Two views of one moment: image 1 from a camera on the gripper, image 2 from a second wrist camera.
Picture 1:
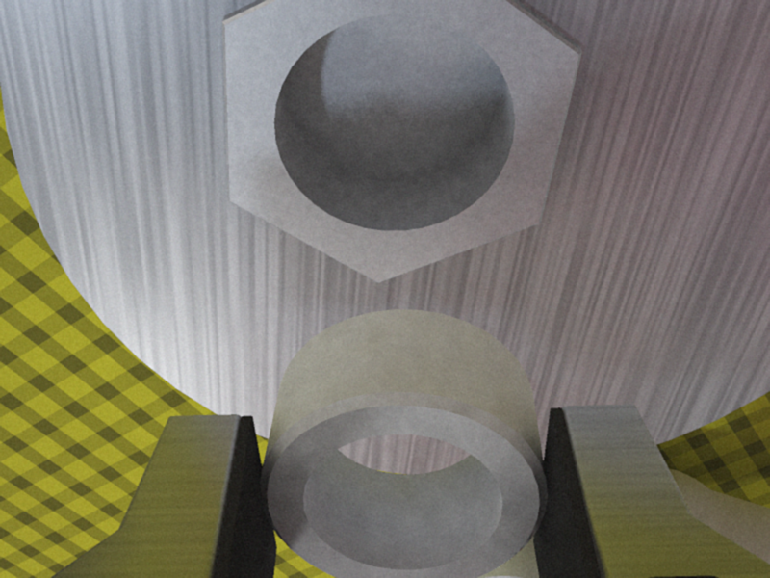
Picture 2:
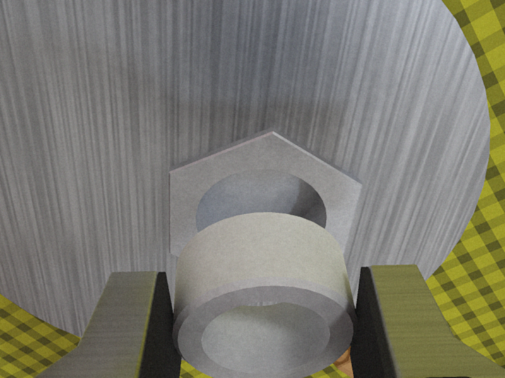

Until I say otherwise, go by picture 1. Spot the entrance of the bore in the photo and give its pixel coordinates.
(394, 132)
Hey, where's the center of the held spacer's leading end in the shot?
(405, 412)
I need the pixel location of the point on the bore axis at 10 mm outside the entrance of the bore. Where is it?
(395, 169)
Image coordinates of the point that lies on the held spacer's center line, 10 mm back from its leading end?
(403, 476)
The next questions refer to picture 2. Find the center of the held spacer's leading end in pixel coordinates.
(260, 271)
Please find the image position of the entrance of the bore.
(261, 221)
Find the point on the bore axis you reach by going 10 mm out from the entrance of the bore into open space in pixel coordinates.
(261, 249)
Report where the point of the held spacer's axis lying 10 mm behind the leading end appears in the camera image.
(264, 318)
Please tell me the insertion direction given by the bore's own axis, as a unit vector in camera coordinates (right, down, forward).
[-0.01, -0.62, 0.78]
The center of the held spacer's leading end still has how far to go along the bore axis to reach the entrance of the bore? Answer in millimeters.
34.3 mm
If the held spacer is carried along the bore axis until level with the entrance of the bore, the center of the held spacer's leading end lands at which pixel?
(257, 161)
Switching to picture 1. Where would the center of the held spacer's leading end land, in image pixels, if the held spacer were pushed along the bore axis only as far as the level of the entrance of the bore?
(399, 243)
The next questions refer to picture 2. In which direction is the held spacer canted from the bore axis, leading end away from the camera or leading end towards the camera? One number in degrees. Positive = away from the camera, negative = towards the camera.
-4
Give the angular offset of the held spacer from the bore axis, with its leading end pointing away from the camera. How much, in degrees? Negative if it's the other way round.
-4
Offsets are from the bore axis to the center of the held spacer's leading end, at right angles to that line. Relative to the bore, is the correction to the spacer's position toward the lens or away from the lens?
Away from the lens
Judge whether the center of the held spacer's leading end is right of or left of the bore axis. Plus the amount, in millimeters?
left, 0.4 mm
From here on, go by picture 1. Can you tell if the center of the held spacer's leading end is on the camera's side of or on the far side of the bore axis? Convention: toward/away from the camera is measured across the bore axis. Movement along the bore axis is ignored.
far side
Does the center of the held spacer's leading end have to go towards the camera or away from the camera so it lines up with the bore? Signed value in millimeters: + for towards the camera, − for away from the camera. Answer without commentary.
18.6
